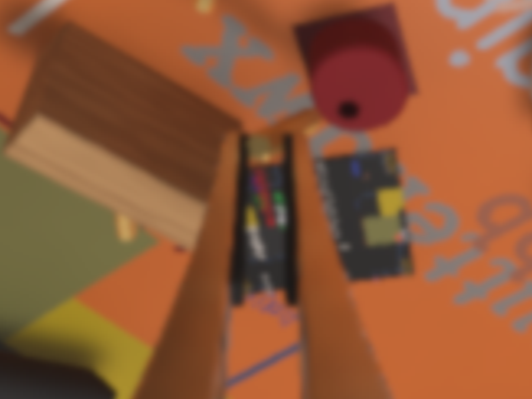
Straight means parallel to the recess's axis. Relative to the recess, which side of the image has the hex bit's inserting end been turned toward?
Right
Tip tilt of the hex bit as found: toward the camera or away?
As found, the tip is tilted 29° away from the camera.
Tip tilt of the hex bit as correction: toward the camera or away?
As correction, the tip should be tilted 29° toward the camera.
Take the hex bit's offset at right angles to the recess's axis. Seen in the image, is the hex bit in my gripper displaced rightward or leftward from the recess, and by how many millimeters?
Leftward, 9.2 mm
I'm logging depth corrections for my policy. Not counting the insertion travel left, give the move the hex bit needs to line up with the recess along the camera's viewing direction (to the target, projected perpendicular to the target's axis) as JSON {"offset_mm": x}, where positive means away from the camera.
{"offset_mm": 2.7}
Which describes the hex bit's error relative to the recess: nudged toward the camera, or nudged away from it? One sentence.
It's nudged toward the camera.
